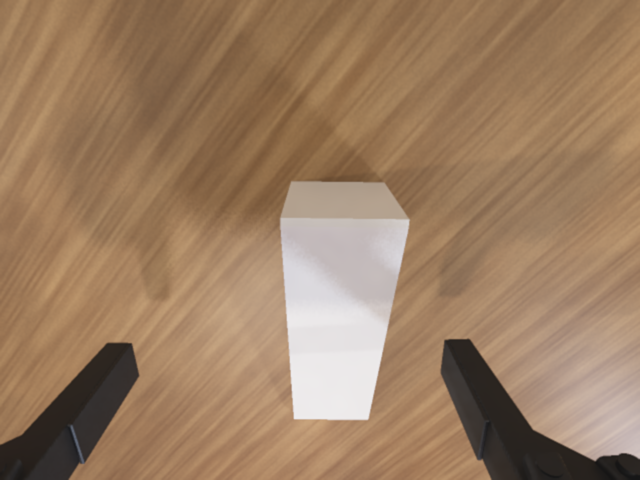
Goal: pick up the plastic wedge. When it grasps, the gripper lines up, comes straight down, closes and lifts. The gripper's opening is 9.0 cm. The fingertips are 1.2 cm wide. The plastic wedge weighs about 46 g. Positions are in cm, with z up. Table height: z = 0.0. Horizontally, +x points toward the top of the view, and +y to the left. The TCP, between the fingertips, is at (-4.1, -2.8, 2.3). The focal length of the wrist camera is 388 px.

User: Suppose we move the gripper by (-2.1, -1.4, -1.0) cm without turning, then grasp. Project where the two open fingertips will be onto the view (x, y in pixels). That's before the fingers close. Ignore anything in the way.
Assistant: (201, 390) and (466, 387)

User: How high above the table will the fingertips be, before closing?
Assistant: 1.3 cm

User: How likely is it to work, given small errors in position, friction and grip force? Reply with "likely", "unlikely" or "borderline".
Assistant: borderline

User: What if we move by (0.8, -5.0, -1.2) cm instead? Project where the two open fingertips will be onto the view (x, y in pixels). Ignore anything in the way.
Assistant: (306, 312) and (591, 309)

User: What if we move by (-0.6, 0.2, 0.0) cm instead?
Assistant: (132, 376) and (431, 373)

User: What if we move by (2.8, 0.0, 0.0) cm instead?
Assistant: (118, 274) and (453, 270)

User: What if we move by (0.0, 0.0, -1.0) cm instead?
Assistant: (149, 338) and (432, 335)

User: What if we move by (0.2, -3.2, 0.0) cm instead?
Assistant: (243, 353) and (551, 350)

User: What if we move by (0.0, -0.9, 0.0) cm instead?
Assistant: (168, 359) and (474, 356)
